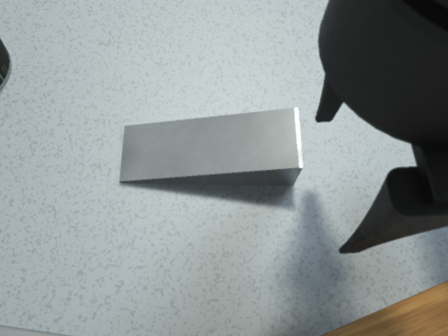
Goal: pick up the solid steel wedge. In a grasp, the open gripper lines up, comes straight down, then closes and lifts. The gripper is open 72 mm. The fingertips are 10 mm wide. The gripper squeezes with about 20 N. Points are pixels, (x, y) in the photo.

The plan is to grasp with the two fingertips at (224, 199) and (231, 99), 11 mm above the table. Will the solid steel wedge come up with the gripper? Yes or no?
Yes
